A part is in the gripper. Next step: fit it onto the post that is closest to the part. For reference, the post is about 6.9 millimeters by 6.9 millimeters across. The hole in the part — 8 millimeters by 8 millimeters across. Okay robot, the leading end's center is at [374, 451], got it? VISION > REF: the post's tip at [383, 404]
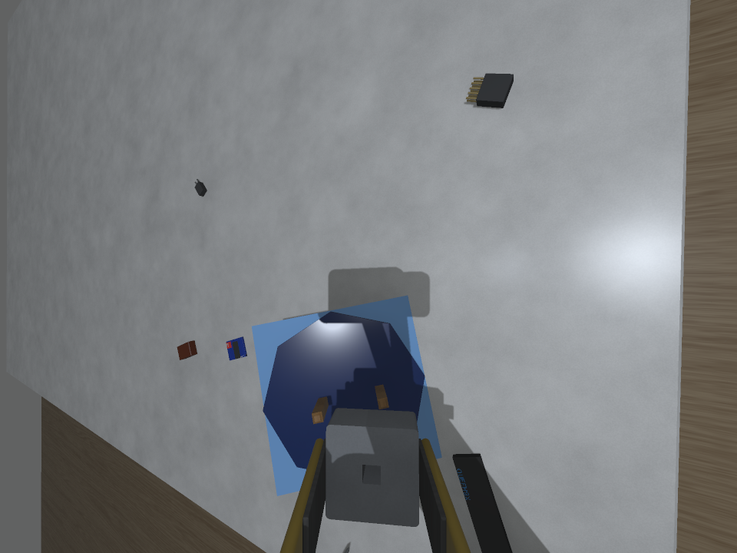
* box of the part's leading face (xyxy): [334, 407, 416, 496]
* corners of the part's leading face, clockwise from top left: [334, 407], [415, 411], [416, 496], [334, 490]
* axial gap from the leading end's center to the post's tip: 4.84 cm
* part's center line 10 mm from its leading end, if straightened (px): [375, 463]
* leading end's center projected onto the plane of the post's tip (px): [370, 412]
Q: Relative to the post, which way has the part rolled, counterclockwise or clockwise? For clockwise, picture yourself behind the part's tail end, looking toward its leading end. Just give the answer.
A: clockwise
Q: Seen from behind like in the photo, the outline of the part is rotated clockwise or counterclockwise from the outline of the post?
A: clockwise
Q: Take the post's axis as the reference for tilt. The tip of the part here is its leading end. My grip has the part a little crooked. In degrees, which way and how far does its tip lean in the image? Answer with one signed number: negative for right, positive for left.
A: -8°
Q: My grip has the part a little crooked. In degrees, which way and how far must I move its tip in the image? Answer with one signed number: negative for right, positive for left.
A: 8°
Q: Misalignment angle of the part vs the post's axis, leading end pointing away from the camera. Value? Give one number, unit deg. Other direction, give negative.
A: -3
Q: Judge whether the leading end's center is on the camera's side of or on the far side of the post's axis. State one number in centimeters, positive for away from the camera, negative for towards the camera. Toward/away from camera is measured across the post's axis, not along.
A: +0.35
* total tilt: 9°
